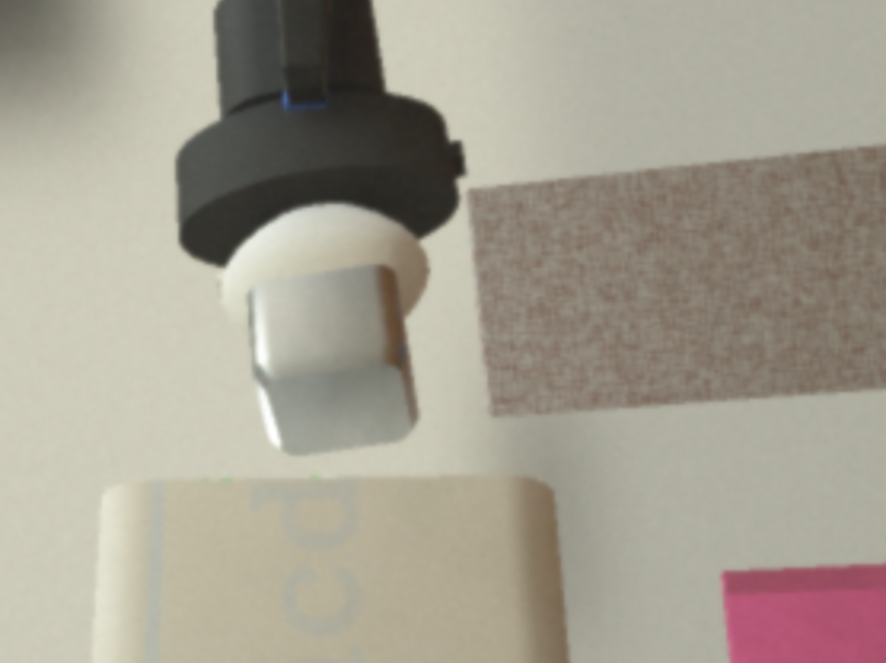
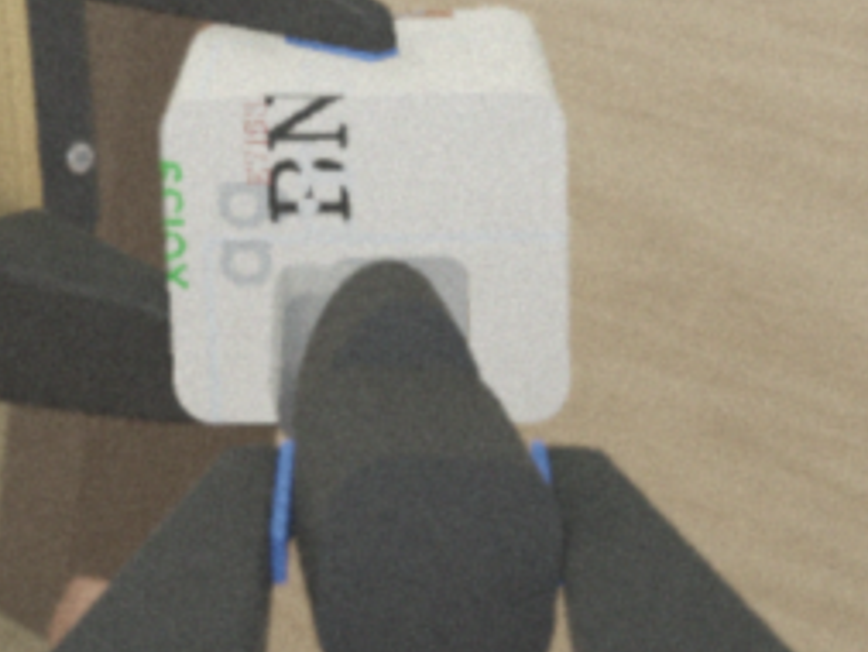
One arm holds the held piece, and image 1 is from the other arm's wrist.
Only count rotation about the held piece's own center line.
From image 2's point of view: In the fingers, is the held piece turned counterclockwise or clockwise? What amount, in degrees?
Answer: clockwise, 5 degrees
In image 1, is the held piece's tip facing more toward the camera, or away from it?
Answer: toward
